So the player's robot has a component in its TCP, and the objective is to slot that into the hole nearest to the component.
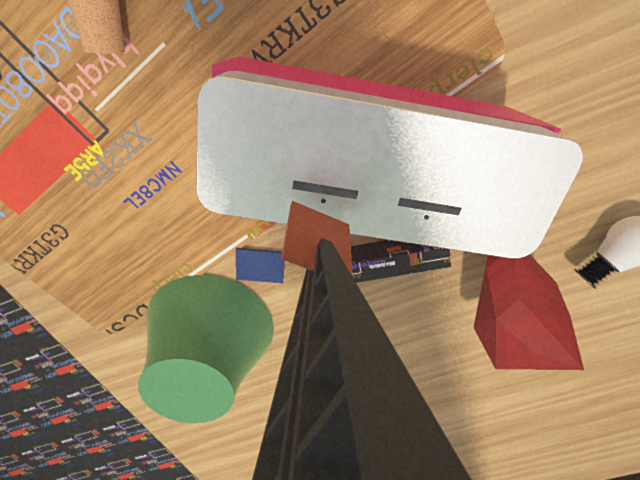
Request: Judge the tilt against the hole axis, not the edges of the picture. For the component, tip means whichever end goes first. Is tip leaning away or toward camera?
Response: toward

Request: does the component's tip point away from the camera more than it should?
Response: no

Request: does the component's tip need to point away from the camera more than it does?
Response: yes

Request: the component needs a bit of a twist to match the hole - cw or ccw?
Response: ccw

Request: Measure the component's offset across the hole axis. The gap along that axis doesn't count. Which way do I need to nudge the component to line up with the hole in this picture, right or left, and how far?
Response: Right, 2.1 mm

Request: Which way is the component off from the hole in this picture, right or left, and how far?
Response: Left, 2.1 mm

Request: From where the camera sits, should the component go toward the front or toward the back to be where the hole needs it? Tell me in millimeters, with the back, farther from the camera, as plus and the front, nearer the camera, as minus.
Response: -7.4 mm

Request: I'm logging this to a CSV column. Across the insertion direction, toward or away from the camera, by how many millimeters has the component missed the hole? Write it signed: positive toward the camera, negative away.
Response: -7.4

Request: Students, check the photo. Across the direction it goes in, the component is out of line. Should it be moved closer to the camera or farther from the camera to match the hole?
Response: Closer
